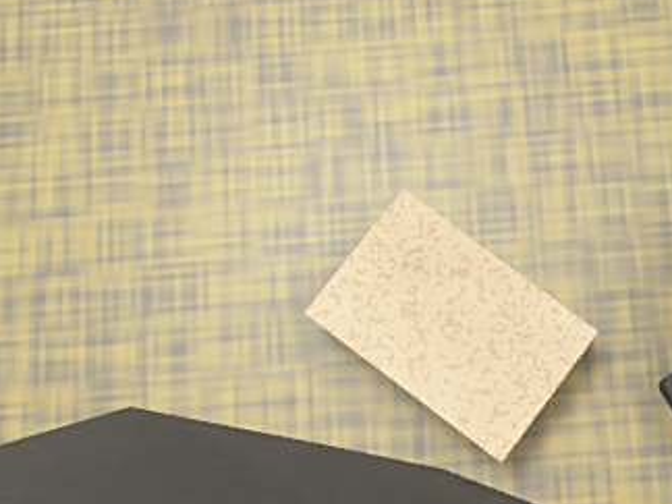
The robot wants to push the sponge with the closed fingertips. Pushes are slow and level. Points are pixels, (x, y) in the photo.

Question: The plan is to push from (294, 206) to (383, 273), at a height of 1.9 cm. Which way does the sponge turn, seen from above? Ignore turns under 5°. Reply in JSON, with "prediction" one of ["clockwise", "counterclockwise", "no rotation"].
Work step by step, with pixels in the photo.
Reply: In the photo, it goes mostly right.
The center of mass is at (453, 327).
The push's line passes through the center of mass.
Pushing right, through the center of mass, slides it with almost no turn.
Answer: {"prediction": "no rotation"}
